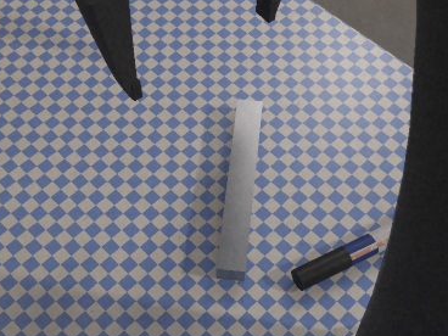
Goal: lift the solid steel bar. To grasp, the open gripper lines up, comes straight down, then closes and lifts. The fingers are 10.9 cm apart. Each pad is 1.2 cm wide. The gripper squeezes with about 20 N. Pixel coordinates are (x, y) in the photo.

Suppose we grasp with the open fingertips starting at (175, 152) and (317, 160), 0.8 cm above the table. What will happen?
It's held firmly, and lifts cleanly.
